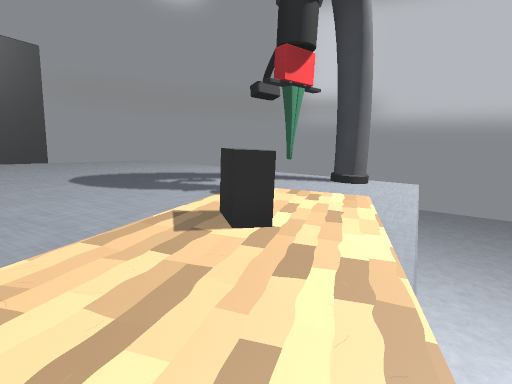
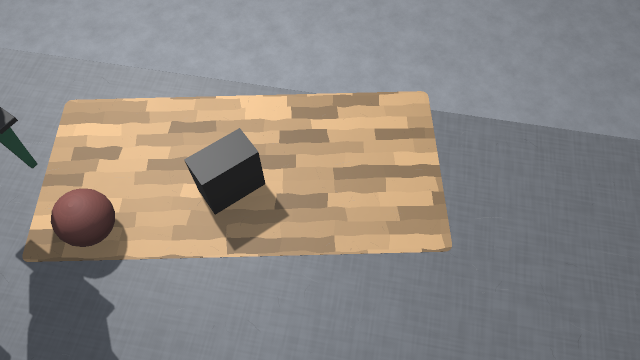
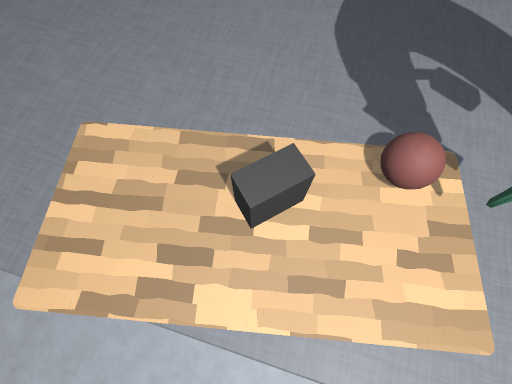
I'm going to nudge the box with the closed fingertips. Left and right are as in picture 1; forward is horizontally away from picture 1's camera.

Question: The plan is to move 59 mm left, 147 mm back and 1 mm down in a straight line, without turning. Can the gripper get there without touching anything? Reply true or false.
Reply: true
